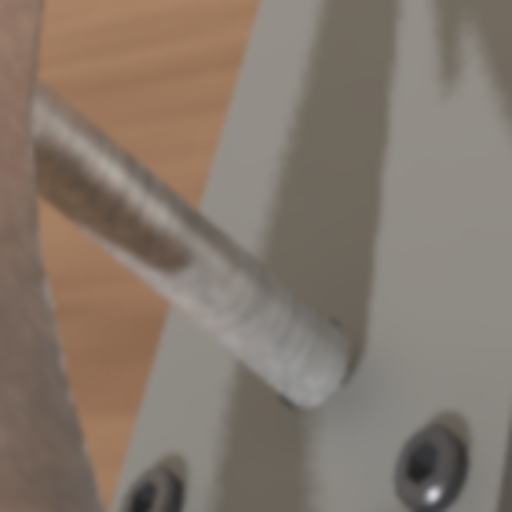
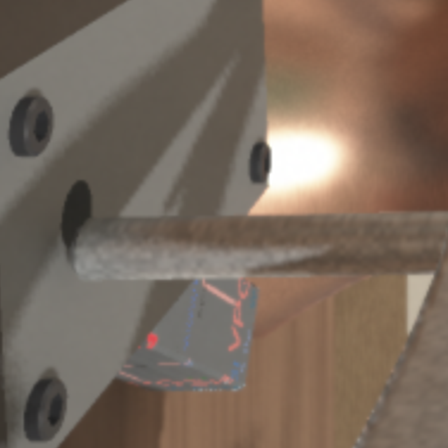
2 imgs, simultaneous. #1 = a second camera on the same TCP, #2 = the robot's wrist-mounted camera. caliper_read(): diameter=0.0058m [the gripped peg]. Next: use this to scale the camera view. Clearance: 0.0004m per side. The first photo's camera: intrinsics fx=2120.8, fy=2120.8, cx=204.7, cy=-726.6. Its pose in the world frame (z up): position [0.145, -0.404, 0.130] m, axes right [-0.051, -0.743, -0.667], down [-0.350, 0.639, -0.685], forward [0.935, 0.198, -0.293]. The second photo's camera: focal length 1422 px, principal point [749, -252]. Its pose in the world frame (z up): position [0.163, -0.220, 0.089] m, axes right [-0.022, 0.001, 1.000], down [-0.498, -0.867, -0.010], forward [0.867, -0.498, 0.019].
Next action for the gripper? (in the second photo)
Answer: Move the gripped peg 3.1 mm up in the image. Then guide it straight in.
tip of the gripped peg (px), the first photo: [325, 372]
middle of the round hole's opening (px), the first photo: [310, 362]
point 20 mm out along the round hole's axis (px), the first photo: [123, 208]
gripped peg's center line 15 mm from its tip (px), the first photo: [184, 256]
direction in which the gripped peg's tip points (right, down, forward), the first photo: [0.67, 0.69, 0.29]
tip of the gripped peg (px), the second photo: [79, 248]
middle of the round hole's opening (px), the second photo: [77, 215]
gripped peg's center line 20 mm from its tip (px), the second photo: [289, 245]
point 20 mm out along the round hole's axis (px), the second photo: [284, 211]
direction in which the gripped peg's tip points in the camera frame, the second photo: [-1.00, 0.01, -0.02]
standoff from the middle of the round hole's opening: 0.8 mm
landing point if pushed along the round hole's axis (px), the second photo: [71, 249]
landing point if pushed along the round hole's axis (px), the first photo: [333, 378]

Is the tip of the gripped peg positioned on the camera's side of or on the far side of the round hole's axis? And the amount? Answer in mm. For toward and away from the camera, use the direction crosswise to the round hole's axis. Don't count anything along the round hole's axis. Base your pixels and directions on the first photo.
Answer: 3.1 mm to the camera's side

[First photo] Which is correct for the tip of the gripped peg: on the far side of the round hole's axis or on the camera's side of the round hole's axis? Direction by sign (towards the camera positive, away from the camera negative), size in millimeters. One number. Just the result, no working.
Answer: 3.1
